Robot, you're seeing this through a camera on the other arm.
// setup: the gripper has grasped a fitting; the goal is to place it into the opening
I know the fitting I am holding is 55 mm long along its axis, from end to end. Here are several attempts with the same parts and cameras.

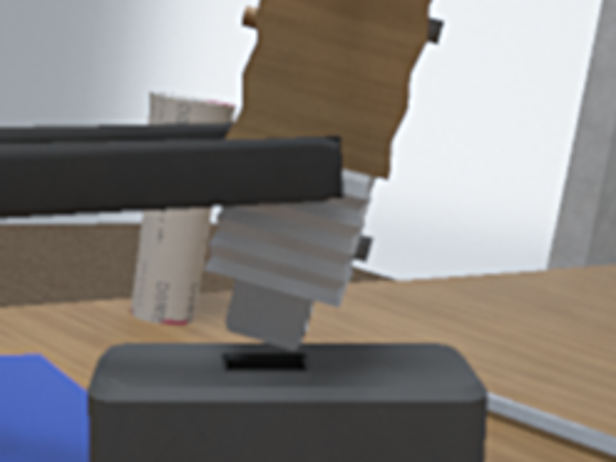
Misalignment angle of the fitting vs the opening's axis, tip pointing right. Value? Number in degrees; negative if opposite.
-12.8
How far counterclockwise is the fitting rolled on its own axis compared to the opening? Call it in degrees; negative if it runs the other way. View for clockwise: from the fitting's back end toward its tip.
-11.7
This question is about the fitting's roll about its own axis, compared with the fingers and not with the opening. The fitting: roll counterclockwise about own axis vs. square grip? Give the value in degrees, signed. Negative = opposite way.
2.0

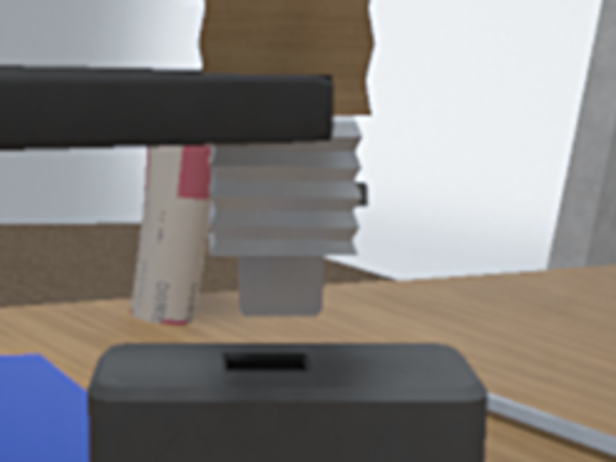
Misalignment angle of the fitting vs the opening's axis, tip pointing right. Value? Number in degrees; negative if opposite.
-0.5
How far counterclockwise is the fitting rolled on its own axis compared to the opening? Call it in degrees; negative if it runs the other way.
-0.1
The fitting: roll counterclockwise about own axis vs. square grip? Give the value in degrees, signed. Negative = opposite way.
0.0

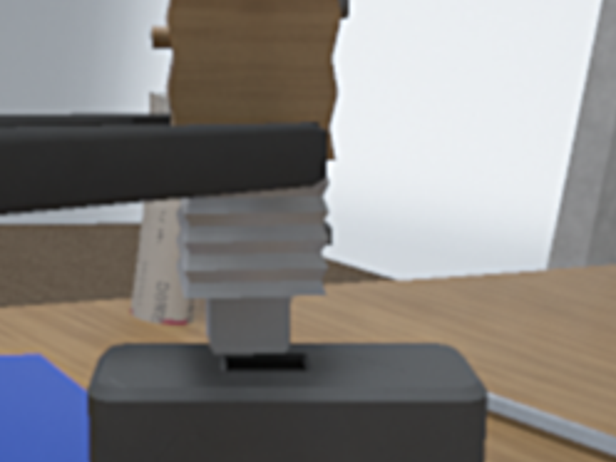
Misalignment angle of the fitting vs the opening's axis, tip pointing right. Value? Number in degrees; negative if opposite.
-0.6
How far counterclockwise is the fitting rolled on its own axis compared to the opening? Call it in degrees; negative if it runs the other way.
6.1
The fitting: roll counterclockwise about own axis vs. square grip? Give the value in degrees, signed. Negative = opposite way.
-17.5

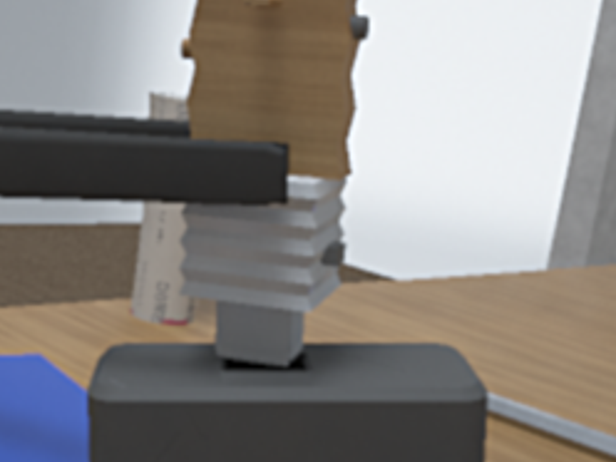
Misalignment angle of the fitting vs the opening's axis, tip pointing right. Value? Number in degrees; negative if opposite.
-2.3
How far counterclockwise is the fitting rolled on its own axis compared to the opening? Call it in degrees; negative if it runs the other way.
-20.0
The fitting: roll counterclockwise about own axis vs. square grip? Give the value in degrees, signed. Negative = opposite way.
0.0

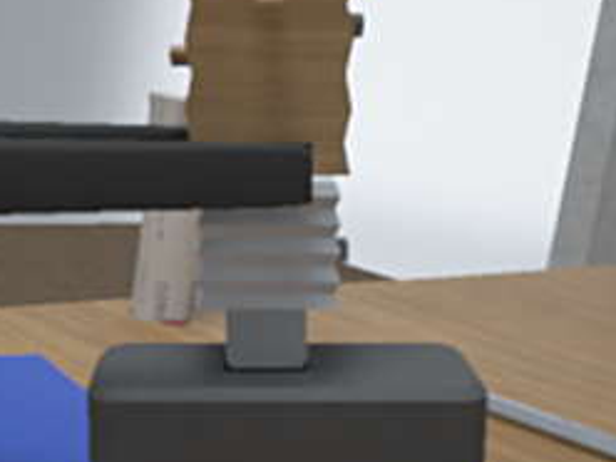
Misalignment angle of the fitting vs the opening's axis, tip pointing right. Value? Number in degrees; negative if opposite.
0.0
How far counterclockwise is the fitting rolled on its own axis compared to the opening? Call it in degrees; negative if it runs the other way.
0.0
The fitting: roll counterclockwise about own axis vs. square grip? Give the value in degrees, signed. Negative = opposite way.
0.0

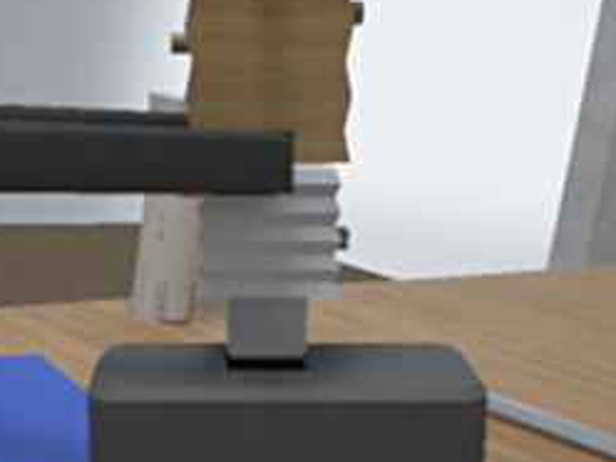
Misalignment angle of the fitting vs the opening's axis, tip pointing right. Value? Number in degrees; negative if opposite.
0.0
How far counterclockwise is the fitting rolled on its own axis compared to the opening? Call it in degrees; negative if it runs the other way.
0.0
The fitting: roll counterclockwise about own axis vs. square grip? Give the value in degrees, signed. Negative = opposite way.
14.2

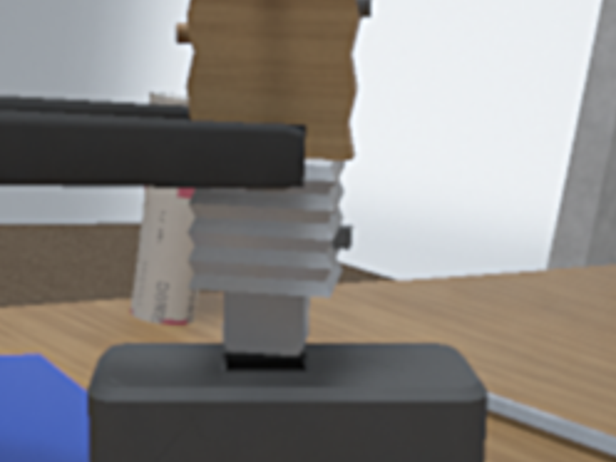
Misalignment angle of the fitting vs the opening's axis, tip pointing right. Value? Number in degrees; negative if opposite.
-1.0
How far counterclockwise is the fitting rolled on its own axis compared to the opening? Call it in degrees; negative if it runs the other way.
-11.2
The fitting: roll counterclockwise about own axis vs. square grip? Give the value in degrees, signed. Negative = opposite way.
-1.2

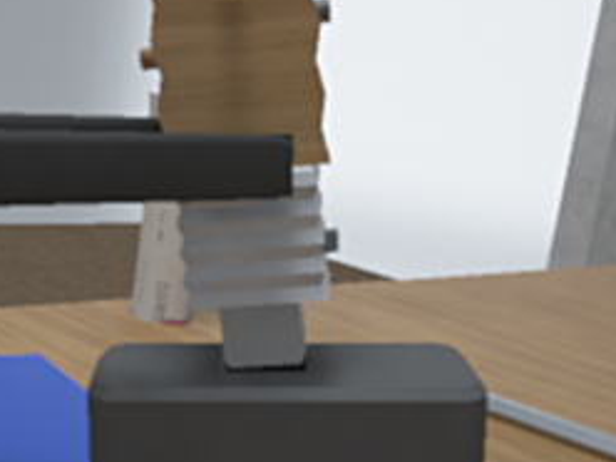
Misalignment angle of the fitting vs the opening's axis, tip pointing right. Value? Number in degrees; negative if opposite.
5.6
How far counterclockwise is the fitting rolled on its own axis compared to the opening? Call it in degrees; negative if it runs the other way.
-5.9
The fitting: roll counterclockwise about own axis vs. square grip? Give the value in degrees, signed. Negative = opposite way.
-5.8
